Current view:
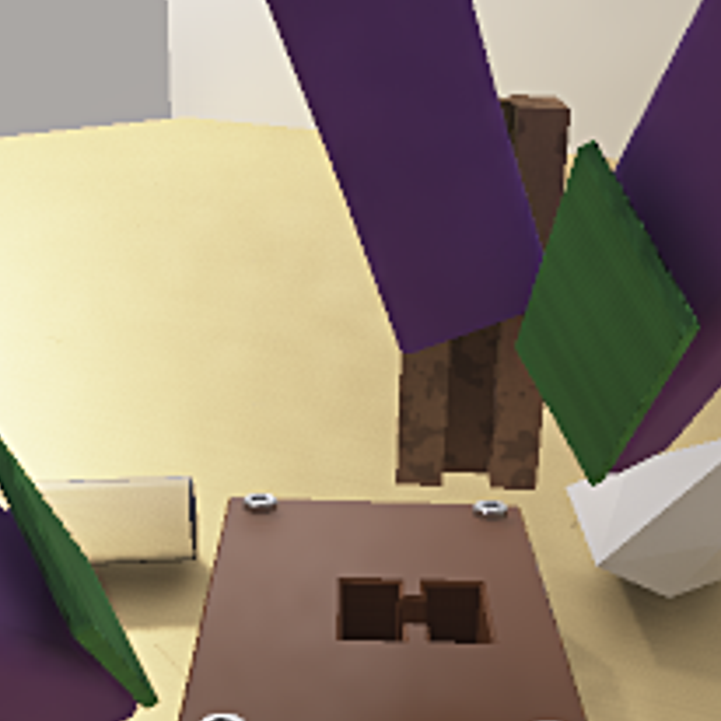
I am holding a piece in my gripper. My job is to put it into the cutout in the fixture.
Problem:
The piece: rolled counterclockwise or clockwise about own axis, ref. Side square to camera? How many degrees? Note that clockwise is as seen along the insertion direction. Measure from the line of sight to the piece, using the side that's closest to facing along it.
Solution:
Counterclockwise, 3°

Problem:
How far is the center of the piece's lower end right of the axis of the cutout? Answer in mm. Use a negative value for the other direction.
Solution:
5

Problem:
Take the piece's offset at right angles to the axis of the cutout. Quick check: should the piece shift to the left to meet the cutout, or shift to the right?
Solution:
It should shift to the left.
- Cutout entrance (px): (414, 609)
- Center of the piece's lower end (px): (463, 465)
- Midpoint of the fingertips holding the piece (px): (471, 292)
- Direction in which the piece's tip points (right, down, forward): [-0.04, 0.88, 0.48]
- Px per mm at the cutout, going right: 7.4
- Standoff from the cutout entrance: 20 mm
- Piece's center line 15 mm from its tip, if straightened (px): (471, 348)
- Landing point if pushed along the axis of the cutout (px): (453, 610)
